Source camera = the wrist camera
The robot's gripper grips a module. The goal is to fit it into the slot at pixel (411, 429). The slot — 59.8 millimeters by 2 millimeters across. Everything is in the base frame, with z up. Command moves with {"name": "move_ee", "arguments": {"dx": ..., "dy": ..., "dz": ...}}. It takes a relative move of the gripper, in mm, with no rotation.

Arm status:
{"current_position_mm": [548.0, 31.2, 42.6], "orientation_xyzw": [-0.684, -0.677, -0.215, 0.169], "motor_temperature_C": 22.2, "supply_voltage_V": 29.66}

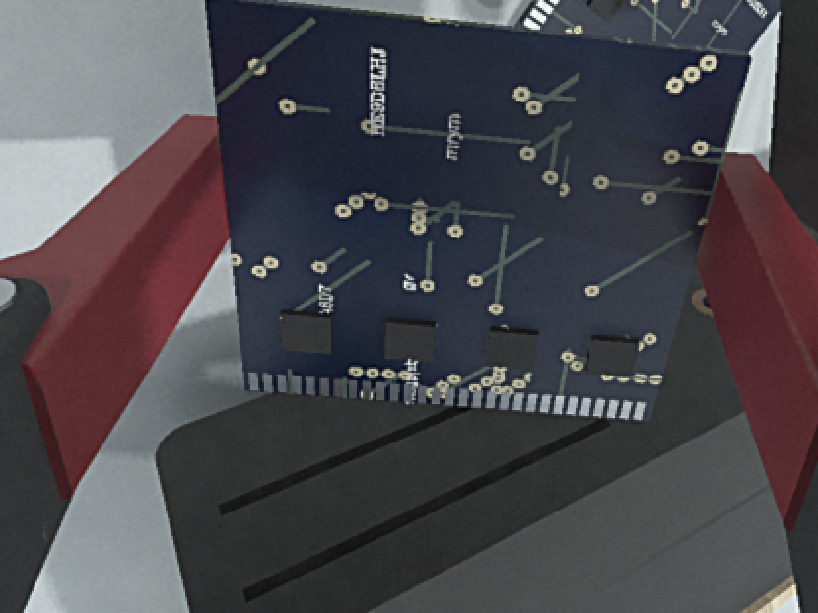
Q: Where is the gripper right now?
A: [548.0, 31.2, 42.6]
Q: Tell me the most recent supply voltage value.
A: 29.66 V
